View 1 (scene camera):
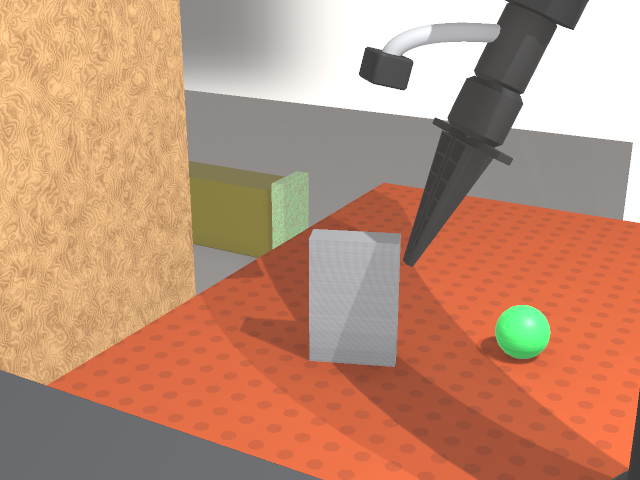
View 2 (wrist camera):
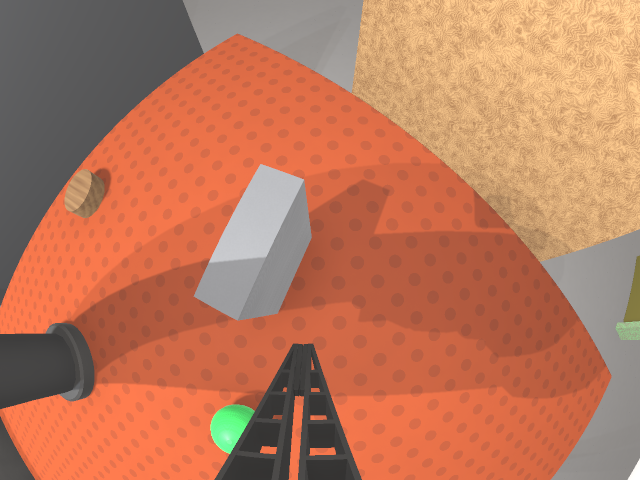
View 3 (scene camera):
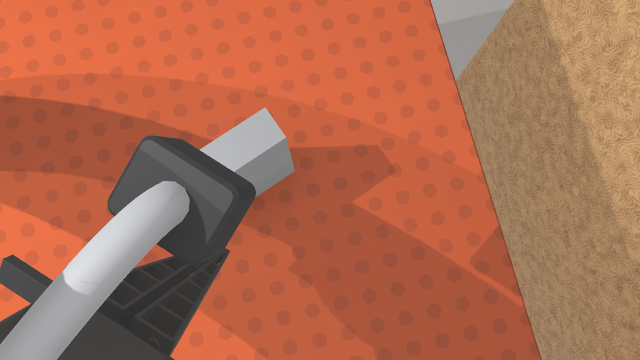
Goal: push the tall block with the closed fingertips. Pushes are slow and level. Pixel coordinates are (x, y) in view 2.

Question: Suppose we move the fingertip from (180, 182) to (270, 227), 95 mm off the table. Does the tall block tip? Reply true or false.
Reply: true
